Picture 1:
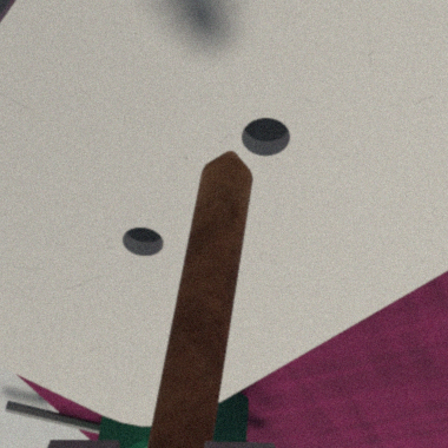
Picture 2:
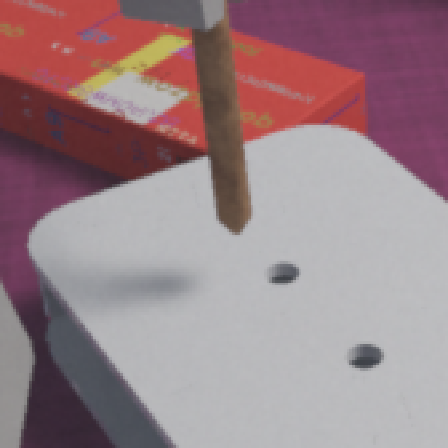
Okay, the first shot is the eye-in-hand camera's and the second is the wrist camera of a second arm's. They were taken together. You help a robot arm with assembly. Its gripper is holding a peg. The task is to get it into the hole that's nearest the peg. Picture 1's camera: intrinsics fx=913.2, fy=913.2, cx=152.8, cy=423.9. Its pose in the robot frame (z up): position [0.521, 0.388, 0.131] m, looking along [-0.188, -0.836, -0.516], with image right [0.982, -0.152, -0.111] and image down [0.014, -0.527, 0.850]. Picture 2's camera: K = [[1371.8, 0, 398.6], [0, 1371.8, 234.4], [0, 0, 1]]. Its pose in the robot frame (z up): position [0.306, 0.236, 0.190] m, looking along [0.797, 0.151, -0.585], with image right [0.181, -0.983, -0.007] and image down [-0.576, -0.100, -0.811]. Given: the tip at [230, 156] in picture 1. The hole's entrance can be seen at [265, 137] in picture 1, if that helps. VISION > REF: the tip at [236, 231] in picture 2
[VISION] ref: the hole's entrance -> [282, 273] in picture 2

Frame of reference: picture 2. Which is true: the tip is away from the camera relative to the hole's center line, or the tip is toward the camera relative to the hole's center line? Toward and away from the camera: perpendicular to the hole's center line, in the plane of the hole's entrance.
toward
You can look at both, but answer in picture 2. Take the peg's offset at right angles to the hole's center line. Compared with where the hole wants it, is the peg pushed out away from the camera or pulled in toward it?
Pulled in
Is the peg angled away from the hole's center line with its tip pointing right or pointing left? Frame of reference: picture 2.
right
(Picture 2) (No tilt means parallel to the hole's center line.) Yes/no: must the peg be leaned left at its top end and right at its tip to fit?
no
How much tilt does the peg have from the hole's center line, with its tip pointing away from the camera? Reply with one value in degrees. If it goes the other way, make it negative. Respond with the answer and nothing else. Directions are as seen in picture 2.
3
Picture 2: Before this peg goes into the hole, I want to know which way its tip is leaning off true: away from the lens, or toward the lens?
Away from the lens
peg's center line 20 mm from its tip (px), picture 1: [210, 272]
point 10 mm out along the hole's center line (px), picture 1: [262, 187]
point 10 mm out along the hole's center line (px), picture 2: [279, 231]
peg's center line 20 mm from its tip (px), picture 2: [225, 145]
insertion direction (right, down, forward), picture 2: [0.01, 0.81, 0.58]
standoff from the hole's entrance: 11.7 mm
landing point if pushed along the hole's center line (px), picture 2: [241, 280]
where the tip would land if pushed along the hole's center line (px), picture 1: [236, 97]
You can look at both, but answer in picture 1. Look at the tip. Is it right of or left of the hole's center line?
left
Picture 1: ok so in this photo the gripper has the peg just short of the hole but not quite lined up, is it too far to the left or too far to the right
too far to the left
